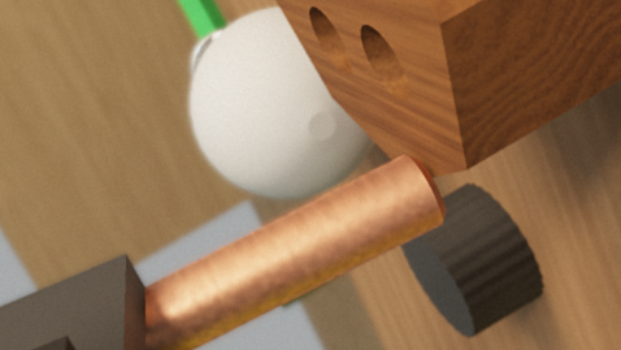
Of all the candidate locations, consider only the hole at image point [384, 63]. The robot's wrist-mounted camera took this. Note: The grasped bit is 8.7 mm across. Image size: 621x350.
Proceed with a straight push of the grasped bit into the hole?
Not yet. Swing the grasped bit's tail end 3° toward the bottom of the picture and 5° nearer to the camera, pivoting on its leading end. Shift the grasped bit 13.7 mm toward the top of the picture and 7.2 mm nearer to the camera. Then slide it straight in.
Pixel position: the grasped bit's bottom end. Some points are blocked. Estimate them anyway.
[429, 185]
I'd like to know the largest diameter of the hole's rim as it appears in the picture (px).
88
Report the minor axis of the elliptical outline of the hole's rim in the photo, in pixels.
27
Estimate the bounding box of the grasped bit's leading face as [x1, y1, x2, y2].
[413, 157, 445, 213]
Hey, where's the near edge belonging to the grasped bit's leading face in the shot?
[435, 184]
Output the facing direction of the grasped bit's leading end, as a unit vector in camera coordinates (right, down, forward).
[0.89, -0.45, -0.01]
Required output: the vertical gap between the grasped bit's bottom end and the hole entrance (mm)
0.5
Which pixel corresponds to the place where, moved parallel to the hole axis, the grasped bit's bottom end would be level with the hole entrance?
[433, 183]
